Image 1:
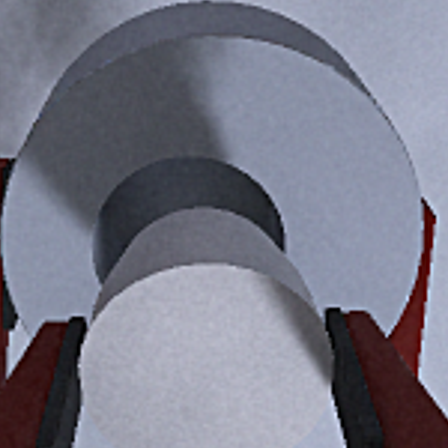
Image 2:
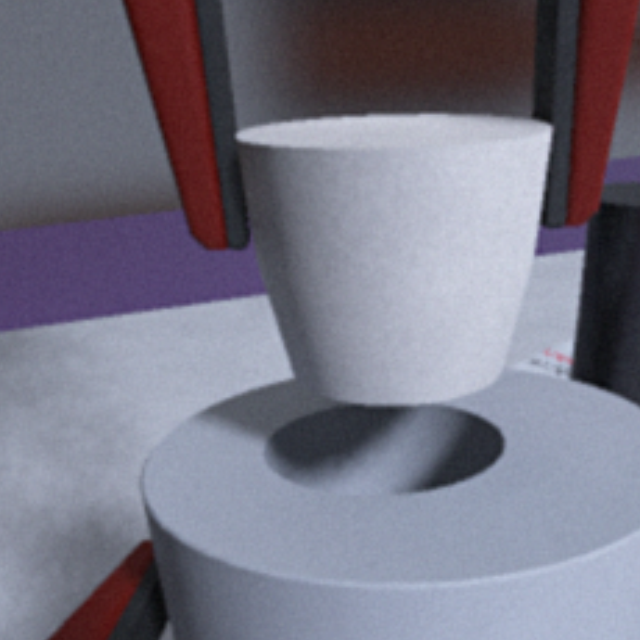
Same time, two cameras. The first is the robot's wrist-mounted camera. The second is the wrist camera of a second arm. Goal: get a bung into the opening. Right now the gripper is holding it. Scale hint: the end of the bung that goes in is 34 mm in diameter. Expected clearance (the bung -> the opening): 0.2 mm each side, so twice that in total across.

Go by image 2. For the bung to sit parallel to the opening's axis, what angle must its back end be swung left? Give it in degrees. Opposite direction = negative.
1
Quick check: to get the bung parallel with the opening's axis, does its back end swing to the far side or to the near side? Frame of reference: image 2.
far side
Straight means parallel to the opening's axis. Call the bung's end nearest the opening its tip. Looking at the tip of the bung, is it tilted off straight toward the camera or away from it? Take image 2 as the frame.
Away
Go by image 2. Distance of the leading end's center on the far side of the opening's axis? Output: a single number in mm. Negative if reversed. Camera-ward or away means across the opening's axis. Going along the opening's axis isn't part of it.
-1.2
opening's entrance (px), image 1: (188, 251)
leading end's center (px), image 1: (200, 286)
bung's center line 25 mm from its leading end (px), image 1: (205, 368)
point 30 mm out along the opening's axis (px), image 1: (188, 333)
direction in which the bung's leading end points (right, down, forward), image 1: [0.03, -0.57, 0.82]
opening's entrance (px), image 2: (384, 442)
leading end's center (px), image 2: (397, 365)
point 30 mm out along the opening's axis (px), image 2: (374, 213)
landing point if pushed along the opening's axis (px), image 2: (399, 445)
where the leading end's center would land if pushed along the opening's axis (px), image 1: (200, 258)
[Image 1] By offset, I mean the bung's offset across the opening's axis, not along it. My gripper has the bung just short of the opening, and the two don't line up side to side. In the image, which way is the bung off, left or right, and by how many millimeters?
Right, 2.1 mm
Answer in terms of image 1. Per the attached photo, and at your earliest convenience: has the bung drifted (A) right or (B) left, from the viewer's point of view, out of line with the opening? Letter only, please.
A
